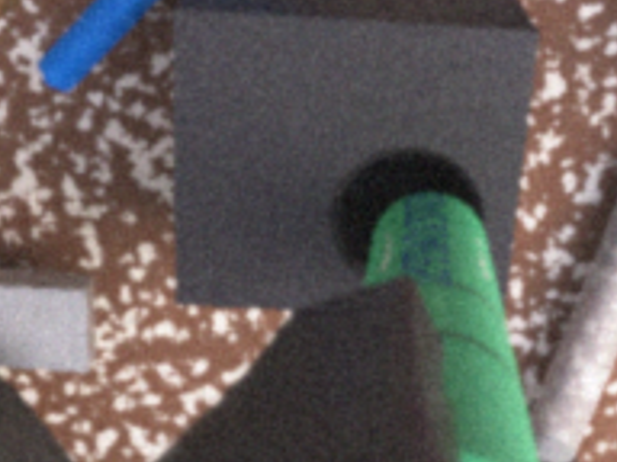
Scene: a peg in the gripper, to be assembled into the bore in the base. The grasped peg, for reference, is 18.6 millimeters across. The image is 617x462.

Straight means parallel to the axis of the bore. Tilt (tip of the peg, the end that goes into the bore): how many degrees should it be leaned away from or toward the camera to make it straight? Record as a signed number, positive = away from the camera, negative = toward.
-10°

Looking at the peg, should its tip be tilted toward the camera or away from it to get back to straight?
toward

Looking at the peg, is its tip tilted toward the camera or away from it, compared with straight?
away

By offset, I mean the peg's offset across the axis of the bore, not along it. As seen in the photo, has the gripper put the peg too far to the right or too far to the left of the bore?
It has put it too far to the right.

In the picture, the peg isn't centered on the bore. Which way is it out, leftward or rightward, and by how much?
Rightward, 3.1 mm

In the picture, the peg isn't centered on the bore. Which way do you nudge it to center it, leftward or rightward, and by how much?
Leftward, 3.1 mm

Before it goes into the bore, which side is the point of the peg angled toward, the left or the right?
It's angled toward the right.

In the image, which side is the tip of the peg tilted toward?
Right

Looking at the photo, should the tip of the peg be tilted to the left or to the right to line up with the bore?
To the left.

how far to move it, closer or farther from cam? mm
closer, 3.5 mm

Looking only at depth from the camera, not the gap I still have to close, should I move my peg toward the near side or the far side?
Toward the near side.

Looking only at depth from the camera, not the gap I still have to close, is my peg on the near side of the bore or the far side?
It's on the far side.
